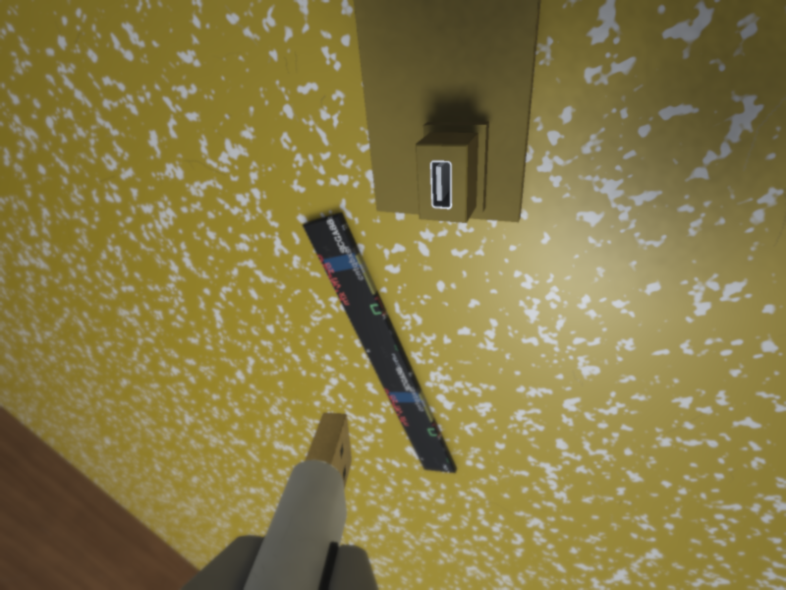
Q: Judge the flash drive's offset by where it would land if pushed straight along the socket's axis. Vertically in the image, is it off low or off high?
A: Low

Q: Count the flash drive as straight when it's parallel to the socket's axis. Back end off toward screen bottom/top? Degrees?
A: Toward screen top, 9°

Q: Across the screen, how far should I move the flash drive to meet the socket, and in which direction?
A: 2.5 mm to the left

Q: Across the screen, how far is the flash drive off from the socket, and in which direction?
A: 2.5 mm to the right

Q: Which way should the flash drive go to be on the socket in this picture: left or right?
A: left

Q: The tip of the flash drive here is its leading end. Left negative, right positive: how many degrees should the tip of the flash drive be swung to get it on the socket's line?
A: 15°

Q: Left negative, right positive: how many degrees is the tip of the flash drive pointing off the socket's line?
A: -15°

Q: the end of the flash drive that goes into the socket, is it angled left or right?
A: left
